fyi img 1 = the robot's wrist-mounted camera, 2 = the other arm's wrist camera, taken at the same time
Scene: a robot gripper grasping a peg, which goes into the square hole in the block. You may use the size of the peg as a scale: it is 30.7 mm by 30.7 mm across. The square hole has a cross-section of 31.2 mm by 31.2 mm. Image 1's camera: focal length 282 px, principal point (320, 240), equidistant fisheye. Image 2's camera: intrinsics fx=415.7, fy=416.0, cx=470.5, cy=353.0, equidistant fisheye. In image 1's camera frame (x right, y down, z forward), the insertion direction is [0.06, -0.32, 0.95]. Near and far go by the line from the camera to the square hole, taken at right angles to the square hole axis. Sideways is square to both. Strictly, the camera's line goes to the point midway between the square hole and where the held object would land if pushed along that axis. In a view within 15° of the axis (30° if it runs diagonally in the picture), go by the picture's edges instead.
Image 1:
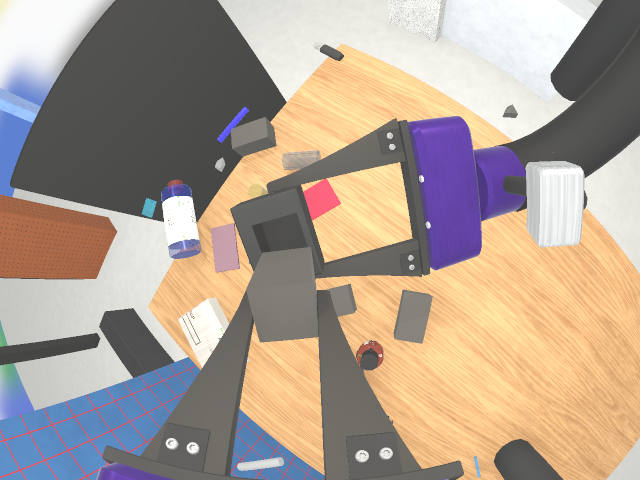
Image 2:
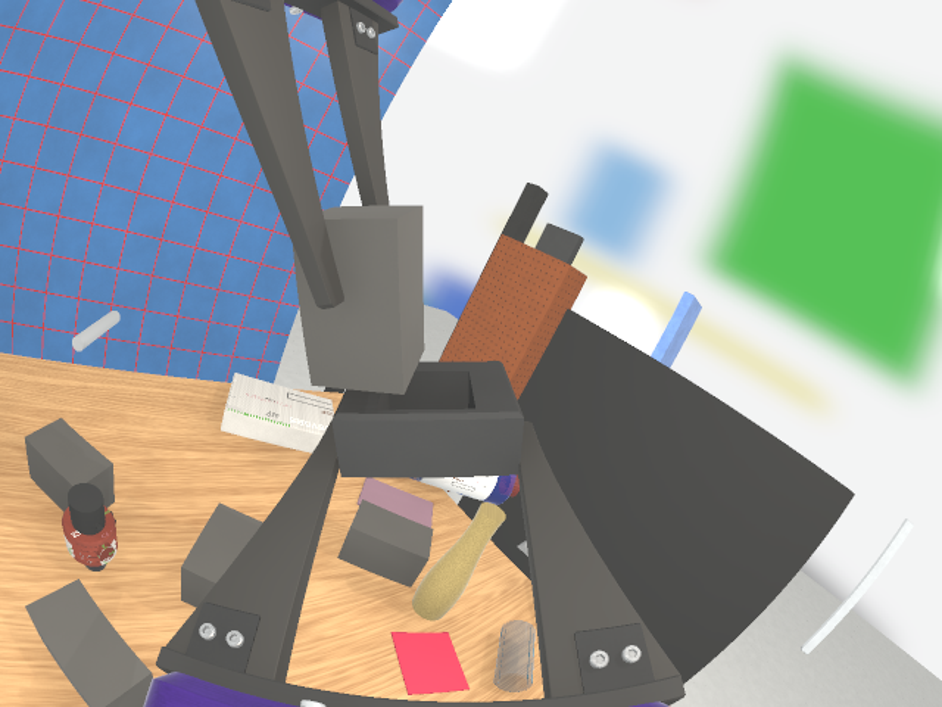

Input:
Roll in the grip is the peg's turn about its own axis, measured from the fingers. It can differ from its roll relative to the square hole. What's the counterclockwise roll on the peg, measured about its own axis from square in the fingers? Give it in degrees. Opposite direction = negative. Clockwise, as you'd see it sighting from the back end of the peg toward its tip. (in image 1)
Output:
8
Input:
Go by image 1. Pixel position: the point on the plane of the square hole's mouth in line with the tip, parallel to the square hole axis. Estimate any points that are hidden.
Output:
(292, 266)
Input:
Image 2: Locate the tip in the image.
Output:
(371, 366)
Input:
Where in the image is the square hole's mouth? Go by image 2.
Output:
(426, 388)
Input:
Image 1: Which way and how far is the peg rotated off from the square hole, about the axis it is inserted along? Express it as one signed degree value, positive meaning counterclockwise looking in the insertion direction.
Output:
-10°
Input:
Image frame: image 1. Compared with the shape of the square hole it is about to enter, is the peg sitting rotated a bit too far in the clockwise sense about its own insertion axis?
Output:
Yes
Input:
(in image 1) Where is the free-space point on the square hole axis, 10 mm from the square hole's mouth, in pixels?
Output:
(278, 246)
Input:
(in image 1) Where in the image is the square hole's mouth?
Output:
(281, 241)
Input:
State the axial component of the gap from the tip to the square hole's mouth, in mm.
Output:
8.8 mm
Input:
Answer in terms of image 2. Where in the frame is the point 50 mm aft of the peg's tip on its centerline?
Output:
(361, 216)
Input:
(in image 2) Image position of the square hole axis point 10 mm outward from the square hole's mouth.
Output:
(426, 361)
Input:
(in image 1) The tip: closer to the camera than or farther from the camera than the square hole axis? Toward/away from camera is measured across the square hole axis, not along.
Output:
farther
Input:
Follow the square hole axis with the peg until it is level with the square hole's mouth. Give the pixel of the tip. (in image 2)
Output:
(372, 390)
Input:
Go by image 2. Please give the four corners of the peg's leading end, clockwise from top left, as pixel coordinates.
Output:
(345, 344), (424, 350), (404, 394), (311, 385)
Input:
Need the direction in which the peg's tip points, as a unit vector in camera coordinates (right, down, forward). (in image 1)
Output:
[-0.04, -0.28, 0.96]
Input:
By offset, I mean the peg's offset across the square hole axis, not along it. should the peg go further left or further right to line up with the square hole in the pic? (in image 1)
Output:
further left
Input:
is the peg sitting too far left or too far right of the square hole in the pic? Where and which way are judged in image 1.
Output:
too far right
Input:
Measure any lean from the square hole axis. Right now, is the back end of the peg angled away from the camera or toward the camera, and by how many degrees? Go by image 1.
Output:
Toward the camera, 4 degrees
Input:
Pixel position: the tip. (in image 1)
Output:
(290, 272)
